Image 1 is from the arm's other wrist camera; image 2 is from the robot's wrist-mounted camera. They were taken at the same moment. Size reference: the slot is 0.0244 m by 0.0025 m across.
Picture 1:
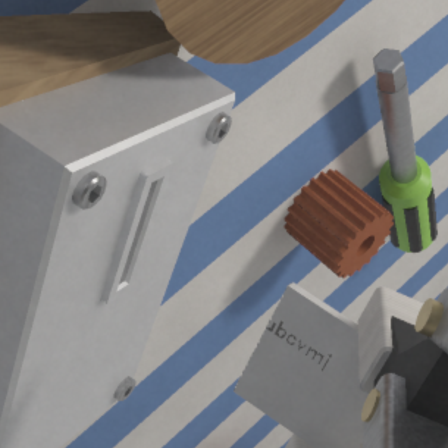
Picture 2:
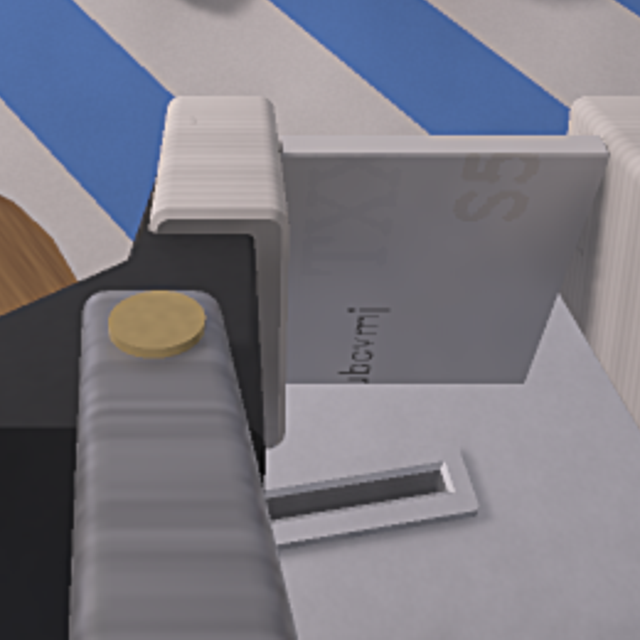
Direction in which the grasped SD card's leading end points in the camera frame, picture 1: [-0.83, -0.53, 0.19]
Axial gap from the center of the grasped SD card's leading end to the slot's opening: 29.6 mm
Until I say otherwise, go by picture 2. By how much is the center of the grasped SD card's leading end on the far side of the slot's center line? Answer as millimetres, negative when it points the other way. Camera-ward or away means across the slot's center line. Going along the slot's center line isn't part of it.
-1.2
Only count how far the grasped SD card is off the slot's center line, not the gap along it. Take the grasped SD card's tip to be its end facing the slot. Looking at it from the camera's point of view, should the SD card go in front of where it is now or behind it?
behind
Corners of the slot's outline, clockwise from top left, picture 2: (238, 500), (441, 467), (448, 488), (242, 523)
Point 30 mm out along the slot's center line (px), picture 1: (273, 325)
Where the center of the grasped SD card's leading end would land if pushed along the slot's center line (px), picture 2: (365, 511)
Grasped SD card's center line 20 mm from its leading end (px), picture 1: (356, 401)
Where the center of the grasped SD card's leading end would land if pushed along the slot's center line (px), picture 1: (129, 248)
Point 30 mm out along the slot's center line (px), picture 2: (368, 353)
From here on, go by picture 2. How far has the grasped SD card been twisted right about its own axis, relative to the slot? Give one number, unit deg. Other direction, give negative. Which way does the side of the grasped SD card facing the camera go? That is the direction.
-9
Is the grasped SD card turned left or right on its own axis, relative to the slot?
Left
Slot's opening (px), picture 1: (139, 235)
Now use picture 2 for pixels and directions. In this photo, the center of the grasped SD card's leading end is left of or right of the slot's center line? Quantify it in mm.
Right, 2.7 mm
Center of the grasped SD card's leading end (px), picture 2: (394, 374)
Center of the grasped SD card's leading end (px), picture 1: (261, 337)
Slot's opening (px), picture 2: (344, 494)
